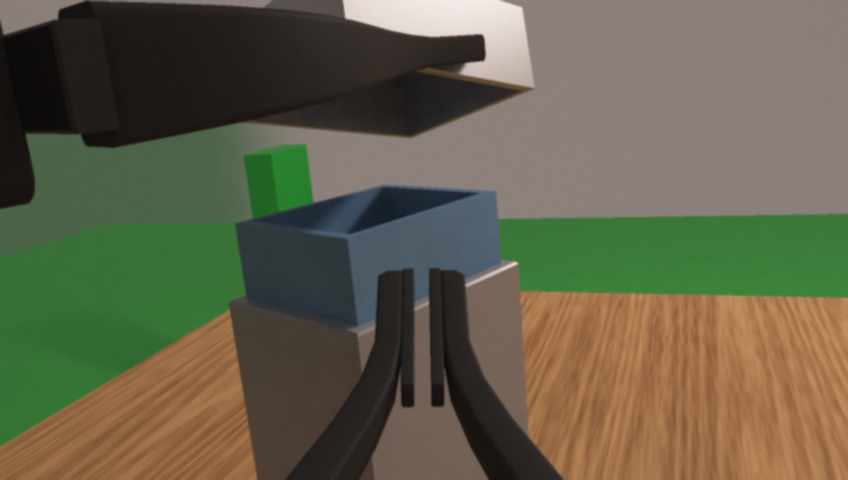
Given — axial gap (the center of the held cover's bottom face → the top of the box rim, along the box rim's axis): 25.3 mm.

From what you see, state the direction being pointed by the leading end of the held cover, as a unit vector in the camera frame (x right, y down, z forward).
[0.13, 0.99, -0.10]

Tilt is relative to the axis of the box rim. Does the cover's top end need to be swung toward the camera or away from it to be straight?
The top end needs to be swung toward the camera.

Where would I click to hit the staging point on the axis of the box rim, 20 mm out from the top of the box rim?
(360, 129)

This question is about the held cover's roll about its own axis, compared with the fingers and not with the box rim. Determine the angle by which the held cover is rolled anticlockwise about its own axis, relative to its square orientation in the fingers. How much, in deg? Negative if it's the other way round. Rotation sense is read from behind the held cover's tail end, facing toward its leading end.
-1.7

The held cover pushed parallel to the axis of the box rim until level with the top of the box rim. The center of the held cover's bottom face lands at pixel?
(396, 202)

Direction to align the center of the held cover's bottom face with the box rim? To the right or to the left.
left

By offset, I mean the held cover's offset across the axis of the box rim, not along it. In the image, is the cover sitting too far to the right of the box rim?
Yes

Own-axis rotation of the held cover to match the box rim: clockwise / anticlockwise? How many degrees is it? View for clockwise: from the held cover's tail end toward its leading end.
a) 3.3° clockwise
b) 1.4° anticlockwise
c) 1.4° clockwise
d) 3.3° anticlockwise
d

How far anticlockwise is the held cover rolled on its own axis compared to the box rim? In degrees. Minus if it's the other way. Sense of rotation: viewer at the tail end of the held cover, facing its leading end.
-3.3

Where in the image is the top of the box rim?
(369, 206)

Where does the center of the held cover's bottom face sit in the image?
(387, 105)

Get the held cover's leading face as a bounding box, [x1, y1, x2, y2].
[233, 54, 534, 138]

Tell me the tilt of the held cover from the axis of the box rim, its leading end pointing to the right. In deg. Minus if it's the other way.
1.5
